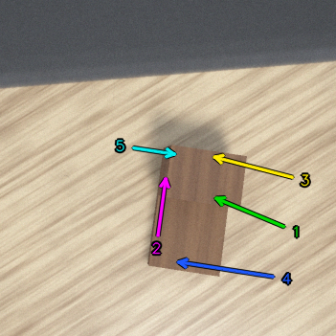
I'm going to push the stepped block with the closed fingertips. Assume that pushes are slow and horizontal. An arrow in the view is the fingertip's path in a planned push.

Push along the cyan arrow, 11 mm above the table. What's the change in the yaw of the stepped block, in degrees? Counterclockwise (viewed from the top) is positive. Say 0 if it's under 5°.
-13
